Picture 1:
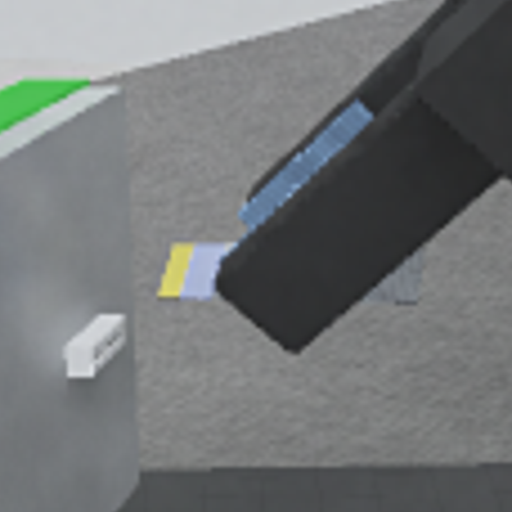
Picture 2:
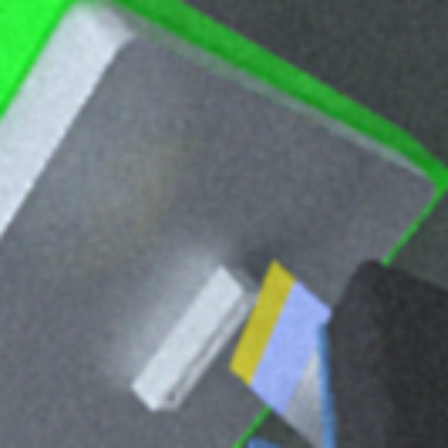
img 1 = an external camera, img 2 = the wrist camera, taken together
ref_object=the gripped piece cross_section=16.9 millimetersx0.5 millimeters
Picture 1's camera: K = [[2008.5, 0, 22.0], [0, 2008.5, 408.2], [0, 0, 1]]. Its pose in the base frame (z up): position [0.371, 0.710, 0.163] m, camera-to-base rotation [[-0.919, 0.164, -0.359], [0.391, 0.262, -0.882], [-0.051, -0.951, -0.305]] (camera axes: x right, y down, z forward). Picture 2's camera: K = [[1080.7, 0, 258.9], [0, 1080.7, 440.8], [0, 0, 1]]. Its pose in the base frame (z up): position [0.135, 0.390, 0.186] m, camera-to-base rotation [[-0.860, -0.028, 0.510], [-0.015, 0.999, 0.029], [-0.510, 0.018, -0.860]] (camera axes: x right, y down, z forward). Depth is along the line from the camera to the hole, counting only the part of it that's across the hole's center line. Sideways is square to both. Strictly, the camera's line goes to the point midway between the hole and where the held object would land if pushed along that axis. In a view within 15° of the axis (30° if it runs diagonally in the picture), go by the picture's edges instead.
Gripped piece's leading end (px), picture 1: (166, 270)
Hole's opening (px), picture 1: (109, 345)
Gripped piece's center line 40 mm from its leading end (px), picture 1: (379, 275)
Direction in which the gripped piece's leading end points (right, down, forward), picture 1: [-0.96, -0.04, 0.27]
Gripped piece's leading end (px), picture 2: (252, 315)
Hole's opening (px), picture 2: (208, 352)
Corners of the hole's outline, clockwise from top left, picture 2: (242, 303), (247, 304), (175, 399), (170, 399)
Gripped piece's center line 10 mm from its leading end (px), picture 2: (306, 365)
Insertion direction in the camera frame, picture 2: [-0.63, -0.69, 0.36]
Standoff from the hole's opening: 8 mm
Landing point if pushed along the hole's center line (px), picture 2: (212, 274)
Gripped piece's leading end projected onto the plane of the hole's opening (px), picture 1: (125, 269)

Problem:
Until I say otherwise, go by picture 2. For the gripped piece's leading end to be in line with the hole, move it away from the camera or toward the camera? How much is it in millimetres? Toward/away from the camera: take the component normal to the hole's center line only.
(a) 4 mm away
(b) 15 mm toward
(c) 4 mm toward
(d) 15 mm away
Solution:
d

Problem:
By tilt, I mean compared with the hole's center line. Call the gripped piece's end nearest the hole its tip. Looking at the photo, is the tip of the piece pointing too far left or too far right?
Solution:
It's pointing too far left.

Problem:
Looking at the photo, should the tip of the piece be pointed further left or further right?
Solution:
It should be pointed further right.

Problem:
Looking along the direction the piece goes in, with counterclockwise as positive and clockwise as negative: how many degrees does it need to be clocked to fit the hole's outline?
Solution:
-21.8°

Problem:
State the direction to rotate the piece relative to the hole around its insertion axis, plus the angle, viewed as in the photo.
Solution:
clockwise, 21.8°

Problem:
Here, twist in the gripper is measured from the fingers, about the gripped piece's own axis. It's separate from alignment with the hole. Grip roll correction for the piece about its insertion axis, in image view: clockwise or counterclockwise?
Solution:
clockwise
